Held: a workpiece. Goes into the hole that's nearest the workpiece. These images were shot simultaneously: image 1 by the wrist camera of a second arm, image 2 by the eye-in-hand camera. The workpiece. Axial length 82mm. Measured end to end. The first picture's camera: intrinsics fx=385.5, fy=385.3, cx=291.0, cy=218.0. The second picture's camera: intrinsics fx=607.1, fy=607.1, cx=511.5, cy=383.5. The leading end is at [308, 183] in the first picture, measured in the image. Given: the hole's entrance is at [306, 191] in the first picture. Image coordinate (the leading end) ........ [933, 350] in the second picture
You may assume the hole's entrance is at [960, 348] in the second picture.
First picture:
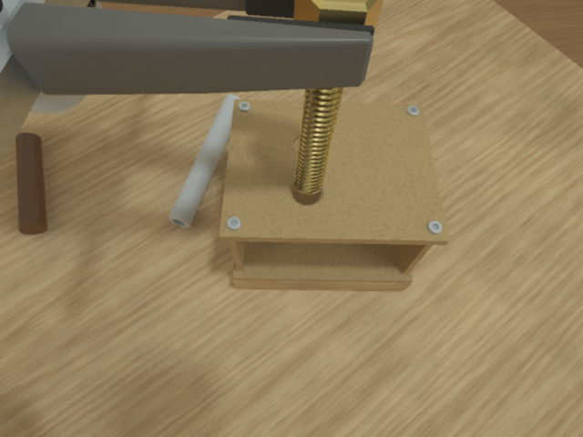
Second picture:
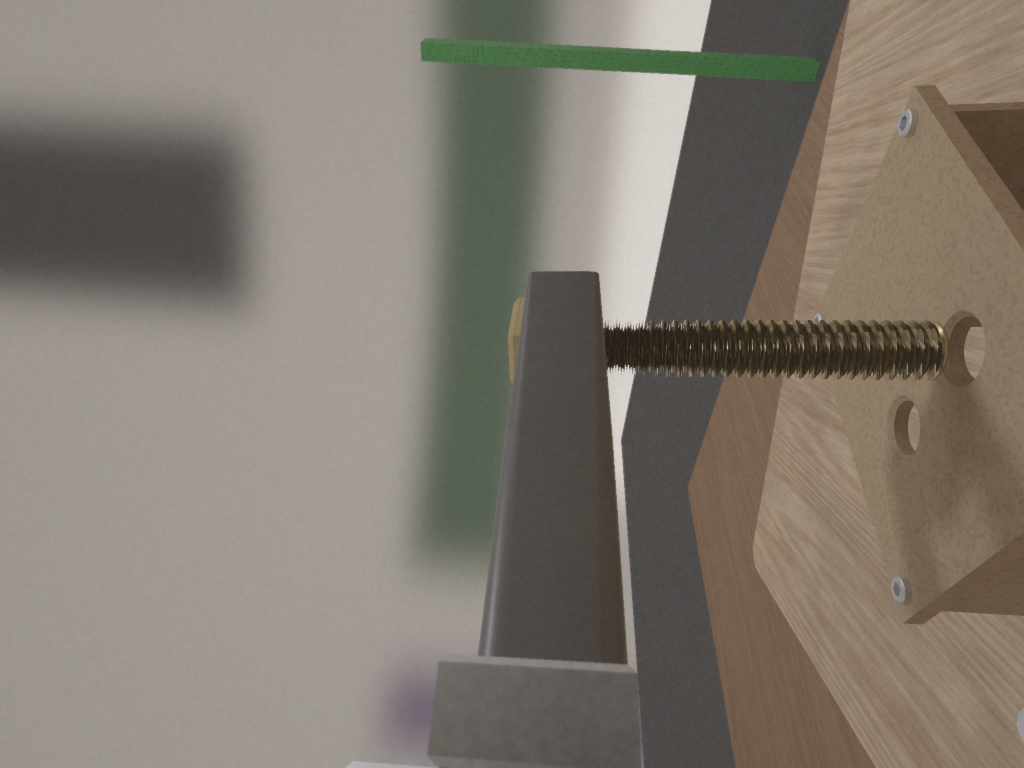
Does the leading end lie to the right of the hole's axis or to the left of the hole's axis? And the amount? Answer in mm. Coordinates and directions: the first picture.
0.4 mm right
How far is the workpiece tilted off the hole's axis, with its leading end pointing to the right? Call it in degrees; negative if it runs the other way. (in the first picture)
-2
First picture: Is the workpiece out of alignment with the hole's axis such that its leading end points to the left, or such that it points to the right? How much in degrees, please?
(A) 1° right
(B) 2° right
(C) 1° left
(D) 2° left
D
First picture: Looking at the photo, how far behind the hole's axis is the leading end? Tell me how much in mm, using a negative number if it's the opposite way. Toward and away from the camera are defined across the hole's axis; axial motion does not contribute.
1.3
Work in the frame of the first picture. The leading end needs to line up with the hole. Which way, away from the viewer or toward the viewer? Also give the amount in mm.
1.3 mm toward
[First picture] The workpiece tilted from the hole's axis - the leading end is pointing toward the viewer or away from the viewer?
Toward
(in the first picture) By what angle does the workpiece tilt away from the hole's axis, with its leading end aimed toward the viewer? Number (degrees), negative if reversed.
2
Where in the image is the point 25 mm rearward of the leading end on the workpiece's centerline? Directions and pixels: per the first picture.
[315, 143]
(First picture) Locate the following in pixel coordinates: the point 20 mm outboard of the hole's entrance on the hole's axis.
[309, 163]
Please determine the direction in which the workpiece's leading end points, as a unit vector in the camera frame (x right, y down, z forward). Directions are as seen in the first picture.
[-0.06, 0.50, 0.86]
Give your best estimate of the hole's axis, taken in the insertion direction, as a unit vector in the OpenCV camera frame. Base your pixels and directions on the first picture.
[-0.03, 0.47, 0.88]
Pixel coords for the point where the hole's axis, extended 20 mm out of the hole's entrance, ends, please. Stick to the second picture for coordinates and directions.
[848, 347]
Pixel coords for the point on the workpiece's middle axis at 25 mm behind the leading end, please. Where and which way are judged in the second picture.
[795, 349]
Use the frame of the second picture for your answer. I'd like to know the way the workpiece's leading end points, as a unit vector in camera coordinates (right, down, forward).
[0.98, 0.02, -0.17]
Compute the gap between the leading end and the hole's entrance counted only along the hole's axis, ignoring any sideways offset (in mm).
4.0
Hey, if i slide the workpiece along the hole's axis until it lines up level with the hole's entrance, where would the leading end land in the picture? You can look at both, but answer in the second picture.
[956, 351]
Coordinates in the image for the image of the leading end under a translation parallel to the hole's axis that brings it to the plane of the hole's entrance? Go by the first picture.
[307, 188]
